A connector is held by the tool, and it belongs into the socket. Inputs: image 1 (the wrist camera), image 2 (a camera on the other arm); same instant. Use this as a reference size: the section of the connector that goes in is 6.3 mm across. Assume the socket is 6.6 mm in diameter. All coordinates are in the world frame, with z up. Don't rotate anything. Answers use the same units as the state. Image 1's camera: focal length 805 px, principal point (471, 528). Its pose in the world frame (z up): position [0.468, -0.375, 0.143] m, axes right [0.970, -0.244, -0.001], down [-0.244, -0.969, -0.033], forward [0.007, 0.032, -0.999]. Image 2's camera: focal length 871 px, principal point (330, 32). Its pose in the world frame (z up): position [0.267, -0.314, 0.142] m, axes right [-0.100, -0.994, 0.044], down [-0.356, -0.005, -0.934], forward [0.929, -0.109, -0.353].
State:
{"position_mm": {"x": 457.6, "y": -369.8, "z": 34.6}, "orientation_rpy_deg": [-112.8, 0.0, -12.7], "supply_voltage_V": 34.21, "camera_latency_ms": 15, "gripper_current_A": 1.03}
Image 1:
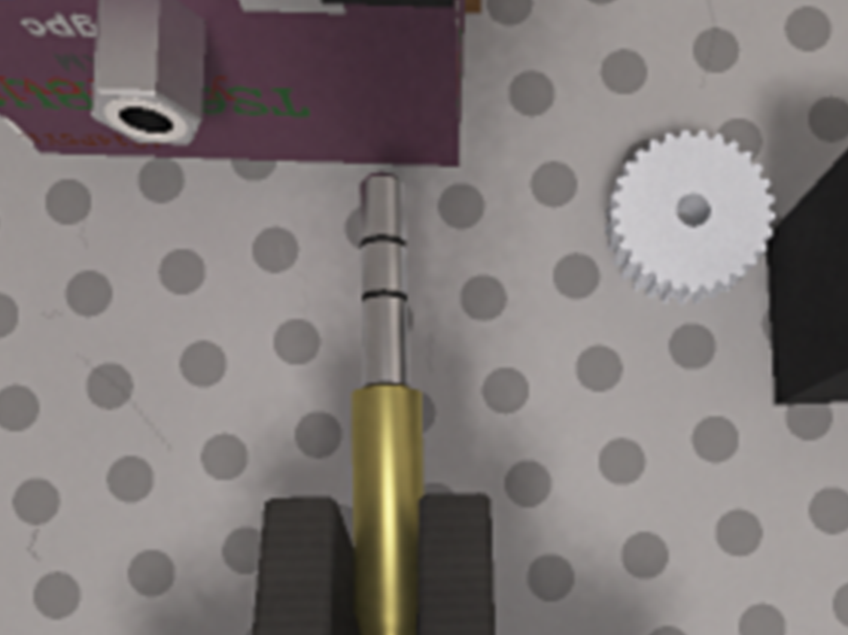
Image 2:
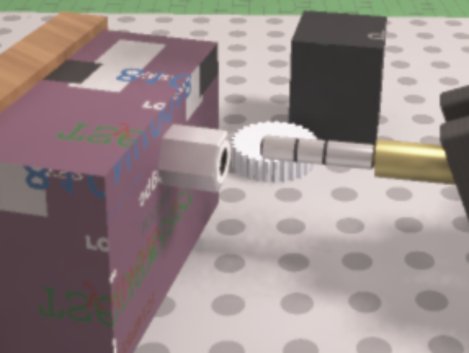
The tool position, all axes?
{"x": 457.6, "y": -369.8, "z": 34.6}
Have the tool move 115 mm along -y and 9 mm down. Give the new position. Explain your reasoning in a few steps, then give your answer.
Now at {"x": 457.6, "y": -369.8, "z": 34.6}
Move by {"x": 0.0, "y": -115.0, "z": -9.0}
x: 457.6 + 0.0 = 457.6
y: -369.8 - 115.0 = -484.8
z: 34.6 - 9.0 = 25.6
Answer: {"x": 457.6, "y": -484.8, "z": 25.6}
